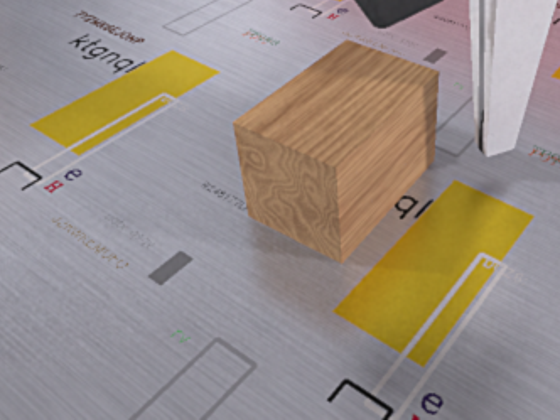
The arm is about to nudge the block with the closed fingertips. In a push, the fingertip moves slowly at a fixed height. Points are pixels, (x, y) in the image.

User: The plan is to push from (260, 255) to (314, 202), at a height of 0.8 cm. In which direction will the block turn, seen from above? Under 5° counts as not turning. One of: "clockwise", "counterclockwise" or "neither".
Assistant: neither
